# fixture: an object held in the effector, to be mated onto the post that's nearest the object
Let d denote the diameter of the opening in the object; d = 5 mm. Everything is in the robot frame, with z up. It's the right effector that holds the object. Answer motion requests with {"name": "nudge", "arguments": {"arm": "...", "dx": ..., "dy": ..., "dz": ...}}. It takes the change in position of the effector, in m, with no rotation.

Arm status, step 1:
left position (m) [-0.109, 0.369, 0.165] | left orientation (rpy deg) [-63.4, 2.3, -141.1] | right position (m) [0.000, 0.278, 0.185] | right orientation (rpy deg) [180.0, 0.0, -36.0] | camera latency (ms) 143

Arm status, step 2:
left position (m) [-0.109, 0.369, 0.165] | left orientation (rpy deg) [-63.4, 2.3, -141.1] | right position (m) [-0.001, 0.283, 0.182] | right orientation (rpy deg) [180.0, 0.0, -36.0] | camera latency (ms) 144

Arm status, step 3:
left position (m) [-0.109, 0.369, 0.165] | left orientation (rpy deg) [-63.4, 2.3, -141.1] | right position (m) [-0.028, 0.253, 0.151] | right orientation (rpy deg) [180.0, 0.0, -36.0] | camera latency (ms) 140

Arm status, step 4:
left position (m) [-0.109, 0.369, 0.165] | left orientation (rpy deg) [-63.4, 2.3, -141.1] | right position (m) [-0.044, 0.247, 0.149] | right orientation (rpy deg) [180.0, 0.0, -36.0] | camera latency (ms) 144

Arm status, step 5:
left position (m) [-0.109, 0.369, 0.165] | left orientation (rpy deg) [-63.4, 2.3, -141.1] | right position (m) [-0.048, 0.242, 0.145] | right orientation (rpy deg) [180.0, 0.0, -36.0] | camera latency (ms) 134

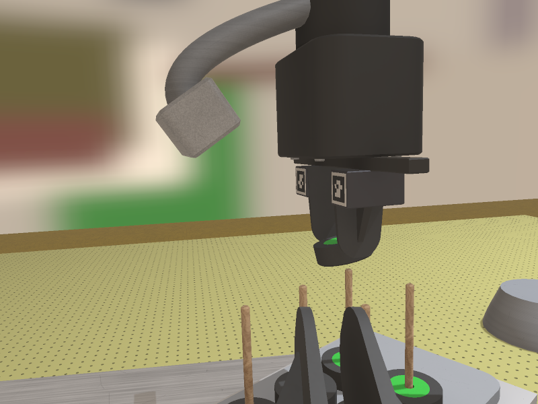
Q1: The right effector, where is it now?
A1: [-0.048, 0.242, 0.145]

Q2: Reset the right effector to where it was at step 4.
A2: {"name": "nudge", "arguments": {"arm": "right", "dx": 0.004, "dy": 0.005, "dz": 0.004}}
